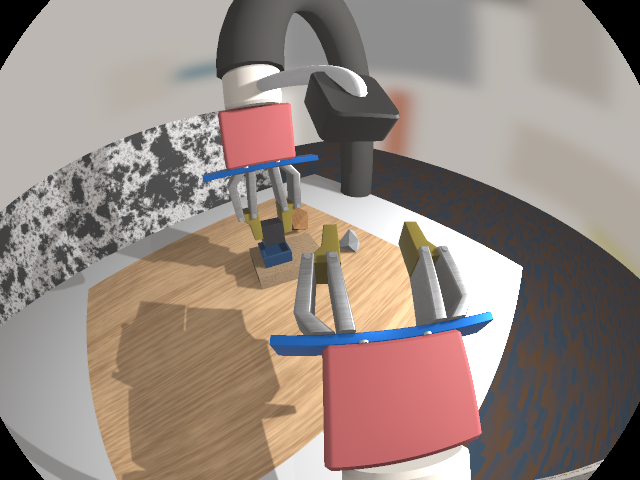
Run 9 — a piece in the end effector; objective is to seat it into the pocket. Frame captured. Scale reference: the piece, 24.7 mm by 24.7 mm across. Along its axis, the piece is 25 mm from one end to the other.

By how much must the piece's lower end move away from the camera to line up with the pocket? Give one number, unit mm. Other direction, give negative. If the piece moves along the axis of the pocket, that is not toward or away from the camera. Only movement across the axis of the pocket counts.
1
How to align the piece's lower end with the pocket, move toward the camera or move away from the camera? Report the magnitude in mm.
away, 1 mm
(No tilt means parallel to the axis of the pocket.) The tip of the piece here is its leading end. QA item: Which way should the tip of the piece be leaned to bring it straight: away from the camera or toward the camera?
The tip should be leaned 12° away from the camera.
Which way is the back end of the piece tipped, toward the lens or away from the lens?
Away from the lens
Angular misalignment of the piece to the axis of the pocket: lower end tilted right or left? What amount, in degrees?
0°
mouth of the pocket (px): [273, 246]
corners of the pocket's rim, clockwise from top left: [261, 243], [280, 238], [286, 249], [266, 255]
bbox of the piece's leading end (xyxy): [261, 235, 285, 246]
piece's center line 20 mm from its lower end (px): [270, 225]
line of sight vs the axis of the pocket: 55°
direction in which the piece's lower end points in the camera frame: [0.08, 0.91, 0.41]
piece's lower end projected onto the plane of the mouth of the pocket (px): [274, 247]
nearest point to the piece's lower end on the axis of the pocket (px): [272, 240]
